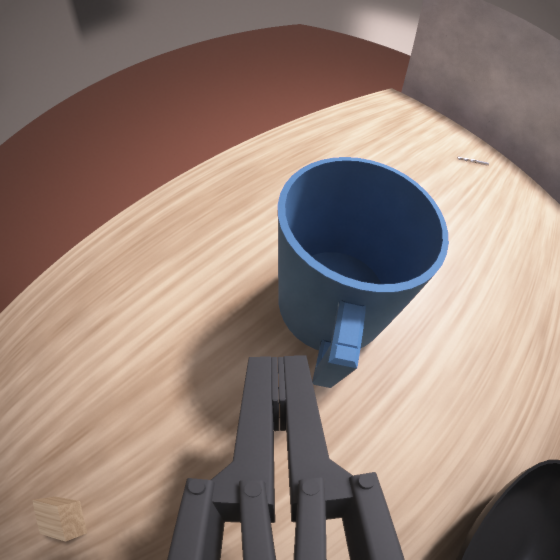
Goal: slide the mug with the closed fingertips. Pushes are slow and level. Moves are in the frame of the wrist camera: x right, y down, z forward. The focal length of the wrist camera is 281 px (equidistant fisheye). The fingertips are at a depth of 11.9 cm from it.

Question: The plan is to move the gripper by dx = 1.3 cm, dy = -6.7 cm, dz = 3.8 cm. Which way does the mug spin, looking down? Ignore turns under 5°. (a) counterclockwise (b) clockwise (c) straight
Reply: b

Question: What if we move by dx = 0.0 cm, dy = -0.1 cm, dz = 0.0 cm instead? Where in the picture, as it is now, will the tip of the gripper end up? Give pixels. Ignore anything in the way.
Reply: [278, 370]

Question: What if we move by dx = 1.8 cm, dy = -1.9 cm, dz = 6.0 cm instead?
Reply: [306, 314]

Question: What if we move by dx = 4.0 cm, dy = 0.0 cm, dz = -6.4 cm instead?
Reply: [434, 443]
